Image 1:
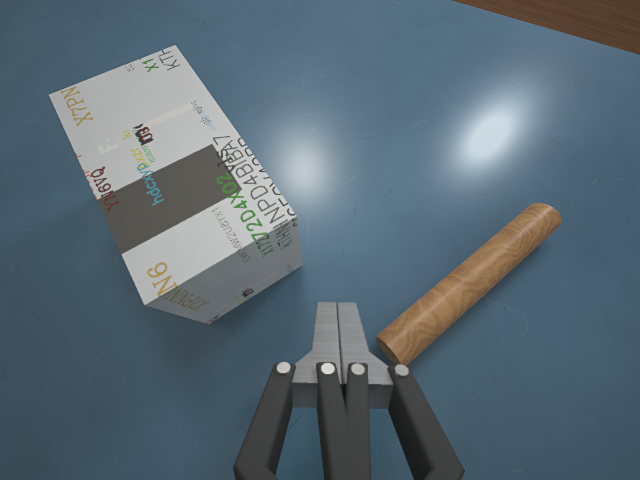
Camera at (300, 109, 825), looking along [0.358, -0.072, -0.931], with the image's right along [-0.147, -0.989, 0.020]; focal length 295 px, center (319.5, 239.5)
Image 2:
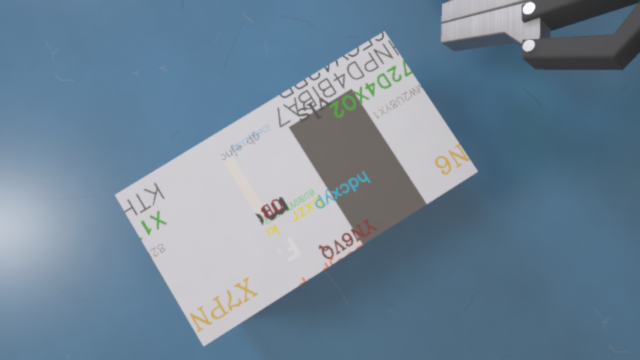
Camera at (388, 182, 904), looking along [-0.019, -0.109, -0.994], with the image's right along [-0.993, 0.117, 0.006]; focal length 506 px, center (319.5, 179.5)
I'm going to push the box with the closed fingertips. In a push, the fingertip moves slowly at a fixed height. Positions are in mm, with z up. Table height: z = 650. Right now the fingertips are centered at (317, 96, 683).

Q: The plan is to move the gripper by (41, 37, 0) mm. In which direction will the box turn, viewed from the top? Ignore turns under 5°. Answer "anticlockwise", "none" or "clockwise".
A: none
